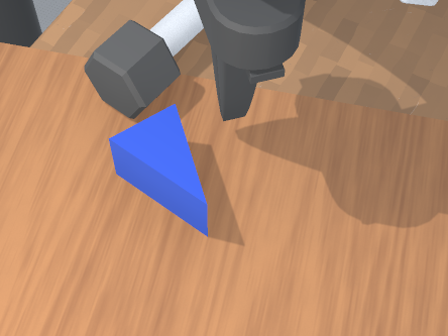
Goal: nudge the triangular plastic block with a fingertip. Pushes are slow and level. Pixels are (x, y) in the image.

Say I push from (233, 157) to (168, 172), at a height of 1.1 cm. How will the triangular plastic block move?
It slides along with almost no turn.
